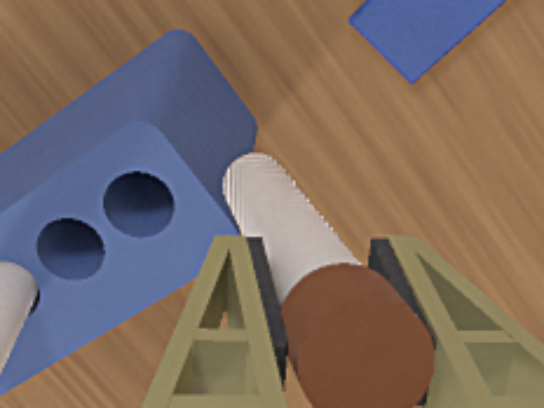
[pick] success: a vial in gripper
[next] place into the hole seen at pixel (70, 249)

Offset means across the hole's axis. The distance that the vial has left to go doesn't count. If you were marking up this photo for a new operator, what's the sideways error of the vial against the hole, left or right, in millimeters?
Right, 29.1 mm
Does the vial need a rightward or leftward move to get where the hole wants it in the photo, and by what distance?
Leftward, 29.1 mm
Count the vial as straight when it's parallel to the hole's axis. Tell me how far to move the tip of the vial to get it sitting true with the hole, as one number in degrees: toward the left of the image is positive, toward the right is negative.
-6°
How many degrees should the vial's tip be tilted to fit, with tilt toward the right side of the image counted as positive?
6°
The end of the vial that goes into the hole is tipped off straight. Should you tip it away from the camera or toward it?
toward
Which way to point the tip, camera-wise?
Toward the camera.
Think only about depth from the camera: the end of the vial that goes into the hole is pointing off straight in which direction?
Away from the camera
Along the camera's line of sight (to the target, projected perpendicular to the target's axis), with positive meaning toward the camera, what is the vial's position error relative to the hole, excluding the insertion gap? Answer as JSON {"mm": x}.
{"mm": 25.0}
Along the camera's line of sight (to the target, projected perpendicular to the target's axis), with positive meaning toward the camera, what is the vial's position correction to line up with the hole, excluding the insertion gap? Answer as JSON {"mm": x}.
{"mm": -25.0}
